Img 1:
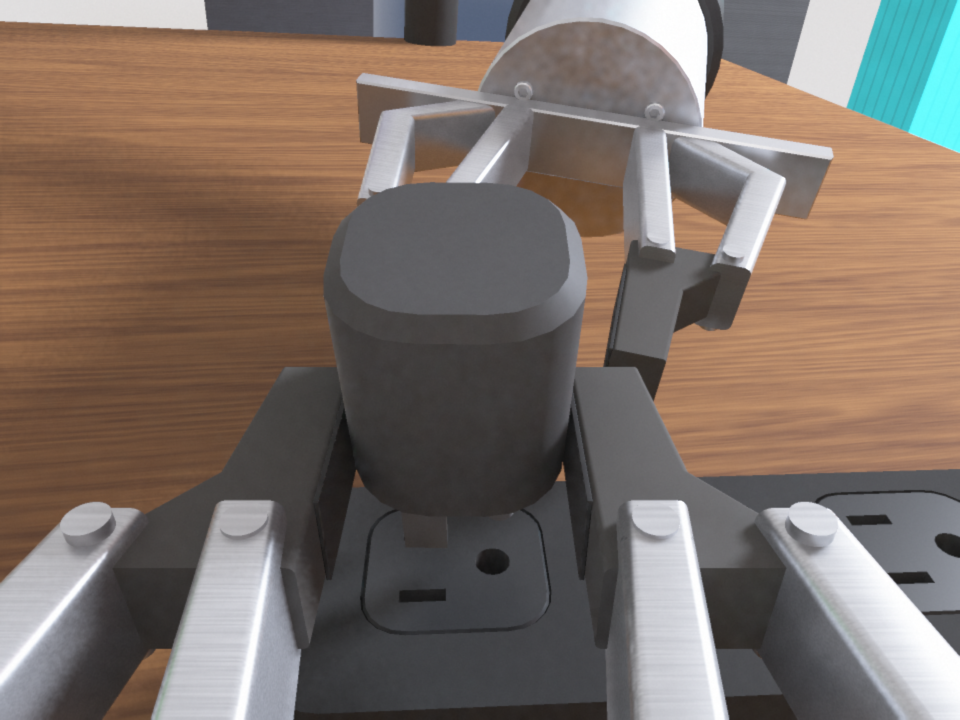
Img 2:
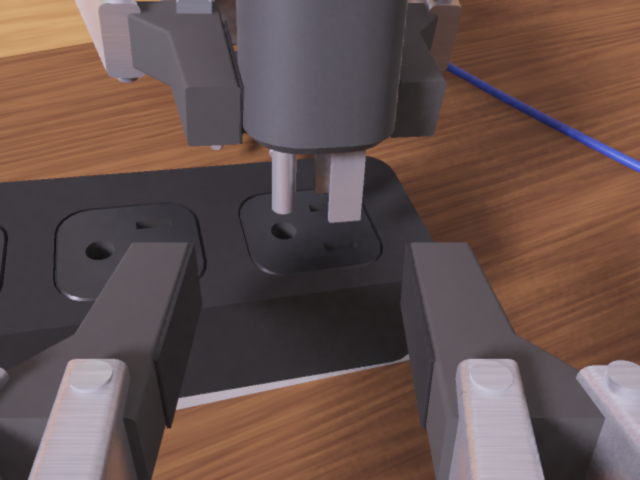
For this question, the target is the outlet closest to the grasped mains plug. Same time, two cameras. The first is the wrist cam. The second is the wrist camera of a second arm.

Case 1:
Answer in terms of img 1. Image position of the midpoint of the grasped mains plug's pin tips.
(461, 509)
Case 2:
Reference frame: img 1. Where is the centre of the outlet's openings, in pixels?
(455, 562)
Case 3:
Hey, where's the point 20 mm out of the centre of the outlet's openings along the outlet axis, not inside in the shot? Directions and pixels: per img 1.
(452, 465)
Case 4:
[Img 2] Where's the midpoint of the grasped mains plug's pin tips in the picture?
(311, 208)
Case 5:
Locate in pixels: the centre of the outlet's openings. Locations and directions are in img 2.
(309, 227)
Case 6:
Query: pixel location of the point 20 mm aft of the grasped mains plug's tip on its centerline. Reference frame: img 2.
(315, 115)
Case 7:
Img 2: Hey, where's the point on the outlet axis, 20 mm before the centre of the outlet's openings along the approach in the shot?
(318, 152)
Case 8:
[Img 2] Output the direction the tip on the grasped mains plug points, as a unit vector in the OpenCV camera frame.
[-0.04, 0.86, 0.52]
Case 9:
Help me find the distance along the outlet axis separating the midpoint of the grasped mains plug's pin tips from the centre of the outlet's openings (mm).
8.5 mm
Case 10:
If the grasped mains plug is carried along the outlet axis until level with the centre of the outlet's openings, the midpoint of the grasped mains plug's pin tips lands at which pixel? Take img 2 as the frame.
(308, 238)
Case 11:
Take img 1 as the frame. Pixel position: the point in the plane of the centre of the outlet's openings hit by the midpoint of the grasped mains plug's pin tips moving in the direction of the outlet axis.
(462, 547)
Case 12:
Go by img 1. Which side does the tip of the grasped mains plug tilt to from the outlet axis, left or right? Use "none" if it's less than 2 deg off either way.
none
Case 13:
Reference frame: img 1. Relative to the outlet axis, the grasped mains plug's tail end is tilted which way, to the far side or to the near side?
Near side
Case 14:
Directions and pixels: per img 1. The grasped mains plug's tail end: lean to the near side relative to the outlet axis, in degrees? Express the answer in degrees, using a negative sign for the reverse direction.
12.6
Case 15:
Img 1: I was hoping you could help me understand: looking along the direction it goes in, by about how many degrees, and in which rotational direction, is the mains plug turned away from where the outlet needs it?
2.6° clockwise
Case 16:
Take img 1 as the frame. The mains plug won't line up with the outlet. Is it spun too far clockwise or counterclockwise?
It's spun 2.6° too far clockwise.
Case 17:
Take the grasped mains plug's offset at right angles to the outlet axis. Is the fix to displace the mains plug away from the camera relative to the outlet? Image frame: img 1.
No
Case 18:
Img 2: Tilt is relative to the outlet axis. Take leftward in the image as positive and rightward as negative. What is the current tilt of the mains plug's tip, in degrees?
-4.1°
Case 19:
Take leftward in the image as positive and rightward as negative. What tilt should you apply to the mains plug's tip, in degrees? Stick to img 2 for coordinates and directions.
4.1°
